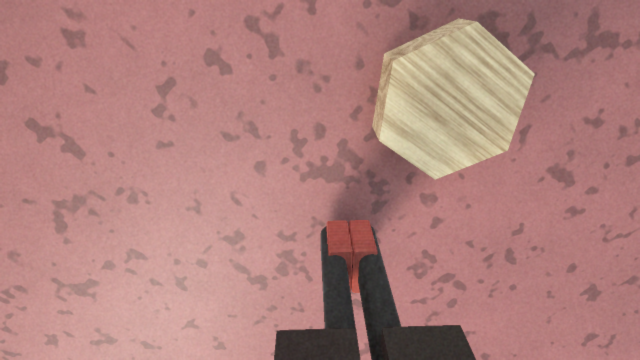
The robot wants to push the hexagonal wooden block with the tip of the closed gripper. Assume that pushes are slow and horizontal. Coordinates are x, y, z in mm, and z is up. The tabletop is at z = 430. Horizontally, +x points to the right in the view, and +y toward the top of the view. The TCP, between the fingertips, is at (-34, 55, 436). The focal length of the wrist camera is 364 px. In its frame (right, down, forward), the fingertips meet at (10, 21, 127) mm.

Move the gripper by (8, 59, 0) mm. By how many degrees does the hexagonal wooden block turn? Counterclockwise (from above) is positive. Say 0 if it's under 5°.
-48
